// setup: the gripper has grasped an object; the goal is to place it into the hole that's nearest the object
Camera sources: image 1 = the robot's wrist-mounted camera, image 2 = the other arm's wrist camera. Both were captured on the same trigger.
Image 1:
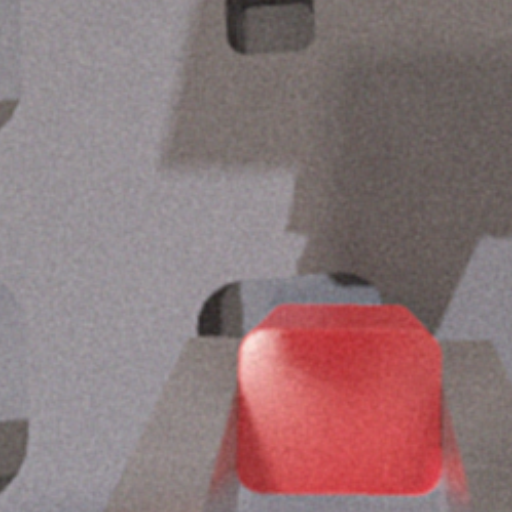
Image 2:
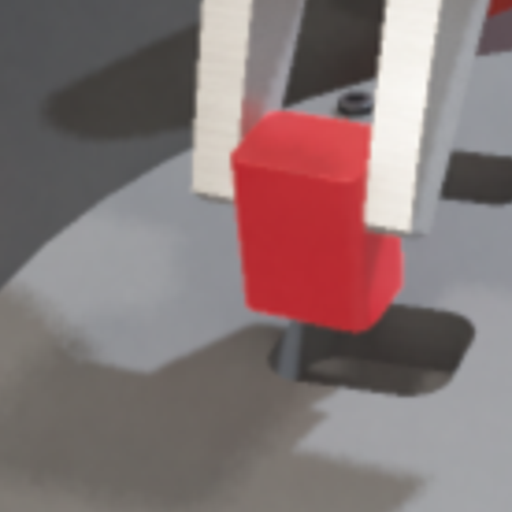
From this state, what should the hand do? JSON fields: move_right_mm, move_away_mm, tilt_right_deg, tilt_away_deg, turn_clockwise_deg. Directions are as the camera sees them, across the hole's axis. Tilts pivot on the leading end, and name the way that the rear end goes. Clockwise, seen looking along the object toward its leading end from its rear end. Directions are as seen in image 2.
{"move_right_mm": 6.3, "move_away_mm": -2.2, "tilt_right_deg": 0, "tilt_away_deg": 1, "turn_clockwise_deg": -6}
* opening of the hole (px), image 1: (294, 357)
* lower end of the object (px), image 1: (340, 363)
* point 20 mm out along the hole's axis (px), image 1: (281, 392)
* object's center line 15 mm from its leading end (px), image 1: (340, 388)
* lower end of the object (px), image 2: (324, 294)
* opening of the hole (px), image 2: (372, 345)
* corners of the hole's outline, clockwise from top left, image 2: (309, 291), (486, 316), (440, 402), (254, 375)
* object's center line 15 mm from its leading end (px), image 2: (317, 202)
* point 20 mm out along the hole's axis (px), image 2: (365, 223)
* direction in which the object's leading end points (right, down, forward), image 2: [0.02, 0.79, 0.61]
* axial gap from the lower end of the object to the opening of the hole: 7.6 mm
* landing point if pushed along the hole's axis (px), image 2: (328, 339)
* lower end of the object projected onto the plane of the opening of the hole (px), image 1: (340, 352)
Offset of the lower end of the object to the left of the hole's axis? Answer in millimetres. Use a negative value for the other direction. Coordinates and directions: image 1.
-6.6
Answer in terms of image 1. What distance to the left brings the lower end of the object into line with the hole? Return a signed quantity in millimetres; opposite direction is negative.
6.6
